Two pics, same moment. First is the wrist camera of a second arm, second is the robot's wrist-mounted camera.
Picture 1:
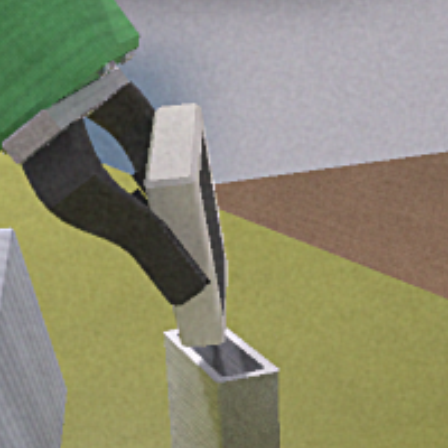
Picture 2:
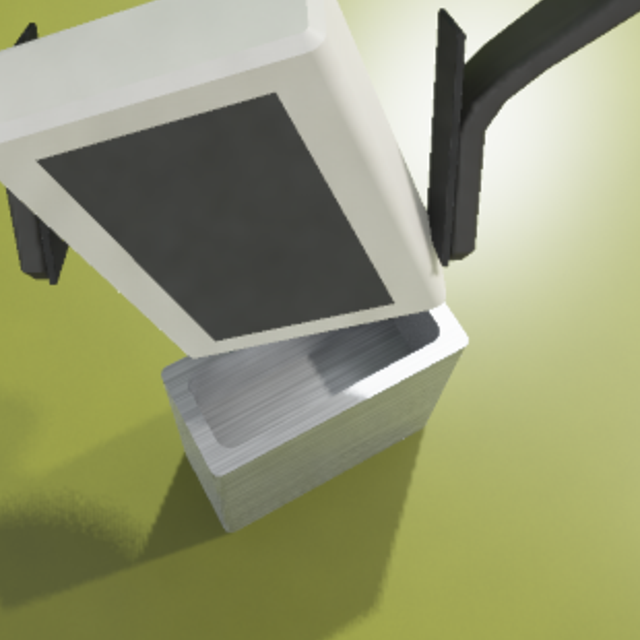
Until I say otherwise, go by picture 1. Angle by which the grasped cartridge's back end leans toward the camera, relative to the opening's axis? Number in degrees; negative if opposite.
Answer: 20

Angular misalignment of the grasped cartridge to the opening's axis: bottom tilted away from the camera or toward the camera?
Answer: Away

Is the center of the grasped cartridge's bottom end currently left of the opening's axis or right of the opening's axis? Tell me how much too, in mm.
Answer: Left, 3 mm

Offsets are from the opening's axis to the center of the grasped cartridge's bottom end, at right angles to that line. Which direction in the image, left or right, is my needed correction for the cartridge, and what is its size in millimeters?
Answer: Right, 3 mm

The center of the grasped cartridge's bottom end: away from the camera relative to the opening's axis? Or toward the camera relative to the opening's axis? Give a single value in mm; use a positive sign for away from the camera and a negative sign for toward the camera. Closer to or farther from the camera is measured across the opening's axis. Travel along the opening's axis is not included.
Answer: -1

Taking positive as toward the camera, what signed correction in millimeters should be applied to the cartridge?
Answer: -1 mm

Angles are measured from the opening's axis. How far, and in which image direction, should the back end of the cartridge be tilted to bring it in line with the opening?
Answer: 7° to the right

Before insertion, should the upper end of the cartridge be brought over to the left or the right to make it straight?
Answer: right

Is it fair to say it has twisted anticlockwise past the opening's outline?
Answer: No

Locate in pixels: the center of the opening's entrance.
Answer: (218, 350)

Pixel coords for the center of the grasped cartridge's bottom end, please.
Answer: (205, 304)

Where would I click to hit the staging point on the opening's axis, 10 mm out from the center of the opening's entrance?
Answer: (217, 319)

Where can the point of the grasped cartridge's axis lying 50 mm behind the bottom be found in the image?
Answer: (176, 157)

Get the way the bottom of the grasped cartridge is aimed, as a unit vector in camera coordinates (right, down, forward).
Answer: [0.12, 0.71, 0.70]

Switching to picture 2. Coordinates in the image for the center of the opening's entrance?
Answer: (316, 356)

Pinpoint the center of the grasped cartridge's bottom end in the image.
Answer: (311, 298)

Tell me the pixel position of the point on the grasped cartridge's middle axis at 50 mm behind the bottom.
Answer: (153, 79)

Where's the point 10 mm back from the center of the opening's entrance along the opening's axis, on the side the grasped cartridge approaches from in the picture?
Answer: (319, 332)

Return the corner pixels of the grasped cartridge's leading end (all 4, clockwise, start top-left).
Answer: (197, 294), (430, 241), (439, 304), (197, 354)

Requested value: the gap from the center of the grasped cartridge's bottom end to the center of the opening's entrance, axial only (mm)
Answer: 15 mm

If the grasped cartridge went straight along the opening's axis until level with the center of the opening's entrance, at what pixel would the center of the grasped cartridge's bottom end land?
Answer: (308, 338)

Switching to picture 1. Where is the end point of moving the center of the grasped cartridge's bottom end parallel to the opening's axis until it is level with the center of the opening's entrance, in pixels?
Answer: (207, 351)

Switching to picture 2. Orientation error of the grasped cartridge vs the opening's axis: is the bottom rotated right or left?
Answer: Right
